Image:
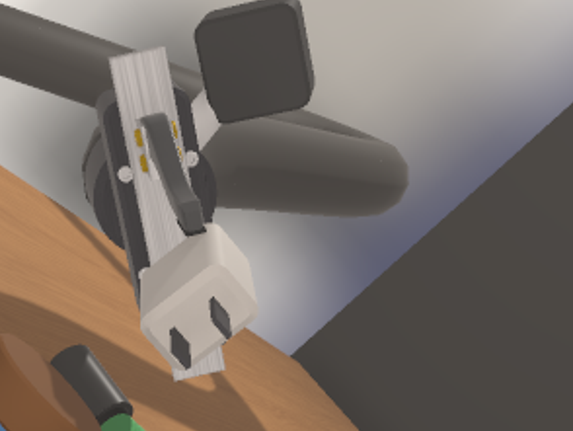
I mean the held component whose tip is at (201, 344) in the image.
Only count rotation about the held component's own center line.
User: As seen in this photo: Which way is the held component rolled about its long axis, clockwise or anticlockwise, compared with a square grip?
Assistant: Anticlockwise
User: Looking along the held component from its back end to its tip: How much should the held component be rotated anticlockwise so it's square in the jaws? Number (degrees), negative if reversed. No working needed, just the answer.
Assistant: +28.2
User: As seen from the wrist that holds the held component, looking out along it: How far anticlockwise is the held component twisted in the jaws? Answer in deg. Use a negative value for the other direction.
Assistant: -28.2
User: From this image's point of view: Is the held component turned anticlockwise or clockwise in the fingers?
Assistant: Anticlockwise
